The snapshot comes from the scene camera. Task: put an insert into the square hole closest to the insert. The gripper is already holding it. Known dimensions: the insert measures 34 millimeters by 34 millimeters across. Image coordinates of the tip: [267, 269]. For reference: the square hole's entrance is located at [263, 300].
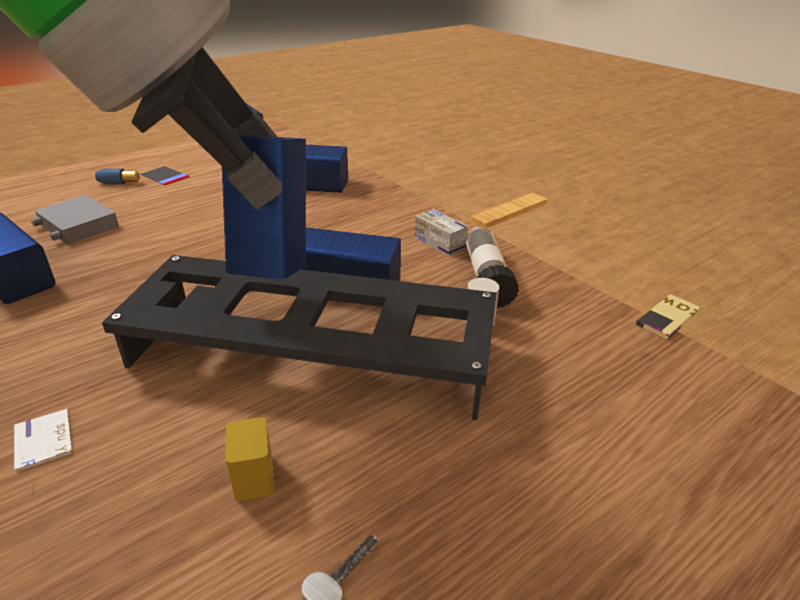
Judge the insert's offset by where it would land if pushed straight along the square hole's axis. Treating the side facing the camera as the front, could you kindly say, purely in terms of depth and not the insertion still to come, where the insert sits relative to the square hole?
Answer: In front of it
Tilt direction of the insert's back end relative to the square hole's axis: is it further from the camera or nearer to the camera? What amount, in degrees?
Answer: 16° further
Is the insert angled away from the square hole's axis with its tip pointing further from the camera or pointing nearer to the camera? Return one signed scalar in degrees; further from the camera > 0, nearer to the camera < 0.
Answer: -16
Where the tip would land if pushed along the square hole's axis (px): [271, 303]
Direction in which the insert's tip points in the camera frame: [-0.05, 0.96, 0.29]
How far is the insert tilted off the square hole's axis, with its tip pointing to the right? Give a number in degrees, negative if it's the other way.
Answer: -6
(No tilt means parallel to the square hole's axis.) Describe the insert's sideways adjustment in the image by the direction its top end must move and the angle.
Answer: Left, 6°
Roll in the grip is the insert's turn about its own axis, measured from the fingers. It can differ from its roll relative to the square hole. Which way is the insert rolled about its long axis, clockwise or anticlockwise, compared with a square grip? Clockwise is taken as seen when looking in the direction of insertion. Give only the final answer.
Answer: Clockwise
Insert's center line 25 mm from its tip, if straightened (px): [261, 227]
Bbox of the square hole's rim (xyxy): [221, 280, 302, 321]
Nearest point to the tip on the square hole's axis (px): [258, 265]
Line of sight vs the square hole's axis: 57°
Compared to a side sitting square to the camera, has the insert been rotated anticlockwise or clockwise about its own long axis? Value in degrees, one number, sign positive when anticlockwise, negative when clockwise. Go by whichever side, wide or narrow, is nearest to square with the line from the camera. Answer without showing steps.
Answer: -24
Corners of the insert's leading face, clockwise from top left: [222, 273], [251, 259], [308, 265], [284, 279]
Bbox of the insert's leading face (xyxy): [222, 259, 308, 279]
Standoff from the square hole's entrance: 23 mm
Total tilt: 17°
